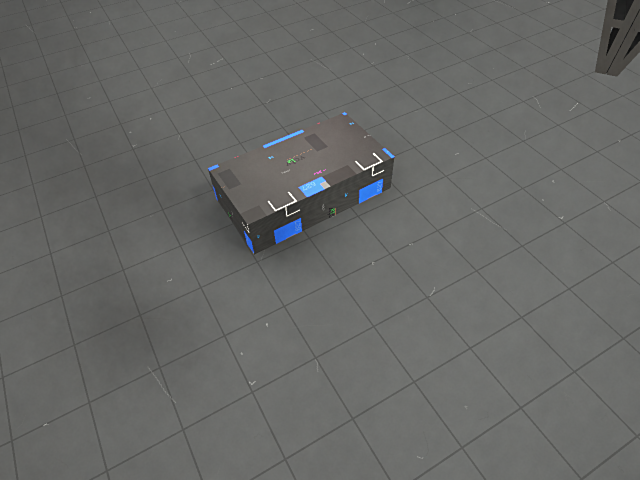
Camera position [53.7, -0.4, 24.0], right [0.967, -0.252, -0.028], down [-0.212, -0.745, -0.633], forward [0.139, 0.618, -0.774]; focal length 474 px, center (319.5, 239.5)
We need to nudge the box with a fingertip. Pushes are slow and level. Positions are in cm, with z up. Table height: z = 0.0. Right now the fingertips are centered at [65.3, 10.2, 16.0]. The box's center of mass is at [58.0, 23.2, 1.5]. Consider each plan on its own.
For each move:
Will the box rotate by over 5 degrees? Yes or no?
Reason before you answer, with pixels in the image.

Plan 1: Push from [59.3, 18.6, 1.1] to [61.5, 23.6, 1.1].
Center of mass: [302, 178]
Path: [339, 226] to [349, 168]
Looking along the push, its line passes 3.0 cm right of the center of mass.
Pushing on the right turns it counterclockwise.
Answer: Yes

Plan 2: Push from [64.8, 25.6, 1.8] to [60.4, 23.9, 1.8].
Center of mass: [302, 178]
Path: [385, 135] to [333, 161]
Looking along the push, its line passes 0.1 cm left of the center of mass.
That leaves almost no lever to turn it.
Answer: No
